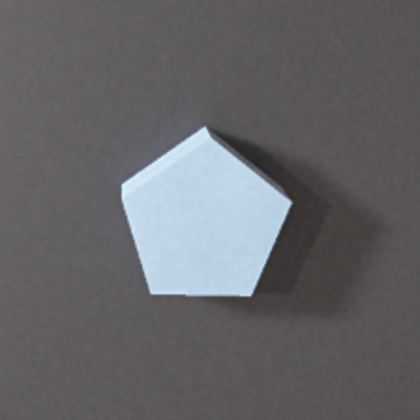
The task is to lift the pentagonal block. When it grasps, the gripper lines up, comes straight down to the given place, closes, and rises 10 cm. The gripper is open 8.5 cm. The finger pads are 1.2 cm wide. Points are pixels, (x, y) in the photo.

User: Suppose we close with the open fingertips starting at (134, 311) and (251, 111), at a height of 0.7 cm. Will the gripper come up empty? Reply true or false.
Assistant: false
